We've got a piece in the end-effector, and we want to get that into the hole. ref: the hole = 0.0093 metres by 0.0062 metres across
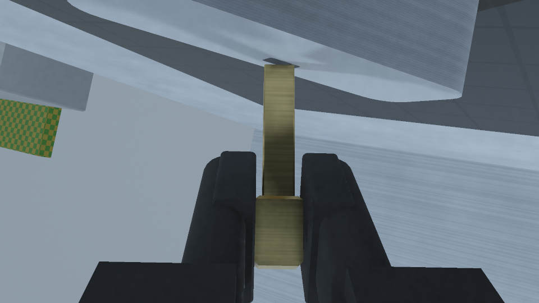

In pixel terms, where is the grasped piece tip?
[279, 68]
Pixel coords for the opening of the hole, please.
[281, 63]
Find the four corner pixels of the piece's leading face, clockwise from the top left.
[264, 64], [294, 65], [293, 73], [263, 72]
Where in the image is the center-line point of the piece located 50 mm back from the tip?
[277, 254]
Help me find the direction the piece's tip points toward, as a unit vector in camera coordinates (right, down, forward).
[0.01, -0.95, 0.31]
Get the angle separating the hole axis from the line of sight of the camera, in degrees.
78°
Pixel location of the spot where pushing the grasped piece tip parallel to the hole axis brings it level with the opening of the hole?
[280, 63]
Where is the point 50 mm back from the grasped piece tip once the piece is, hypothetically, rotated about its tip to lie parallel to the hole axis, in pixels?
[242, 249]
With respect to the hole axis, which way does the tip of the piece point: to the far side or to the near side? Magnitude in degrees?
far side, 15°
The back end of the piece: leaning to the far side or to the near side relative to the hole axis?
near side
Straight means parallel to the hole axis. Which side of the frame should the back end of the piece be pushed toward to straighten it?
Left
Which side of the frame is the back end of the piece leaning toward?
Right
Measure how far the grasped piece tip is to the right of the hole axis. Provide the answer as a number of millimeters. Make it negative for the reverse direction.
0
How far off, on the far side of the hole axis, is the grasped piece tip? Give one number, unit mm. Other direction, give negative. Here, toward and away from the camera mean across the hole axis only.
1
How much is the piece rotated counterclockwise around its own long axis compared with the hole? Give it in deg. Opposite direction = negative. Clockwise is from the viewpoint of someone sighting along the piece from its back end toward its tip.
26
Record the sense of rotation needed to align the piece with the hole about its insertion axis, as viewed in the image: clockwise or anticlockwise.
clockwise
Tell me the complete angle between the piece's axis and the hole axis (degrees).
18°
